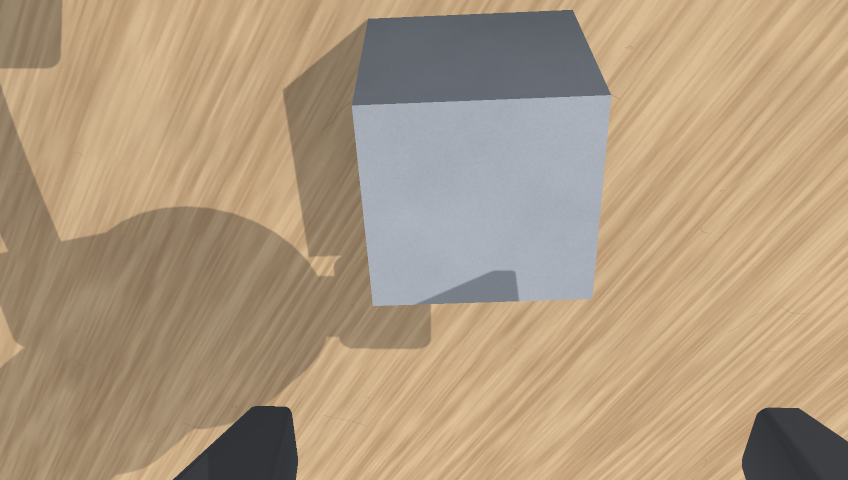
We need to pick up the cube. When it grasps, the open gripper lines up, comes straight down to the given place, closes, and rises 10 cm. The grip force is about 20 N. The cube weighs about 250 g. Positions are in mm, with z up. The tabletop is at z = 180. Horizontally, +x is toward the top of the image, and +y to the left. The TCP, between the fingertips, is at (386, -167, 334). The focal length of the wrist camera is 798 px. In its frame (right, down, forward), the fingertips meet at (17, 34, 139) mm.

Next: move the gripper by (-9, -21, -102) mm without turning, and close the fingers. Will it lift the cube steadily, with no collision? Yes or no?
No

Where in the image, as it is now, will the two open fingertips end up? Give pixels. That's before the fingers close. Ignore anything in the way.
(420, 184) and (696, 184)

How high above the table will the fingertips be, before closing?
52 mm

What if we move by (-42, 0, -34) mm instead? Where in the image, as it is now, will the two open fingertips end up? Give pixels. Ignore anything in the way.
(330, 445) and (661, 446)

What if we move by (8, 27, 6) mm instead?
(122, 429) and (607, 431)
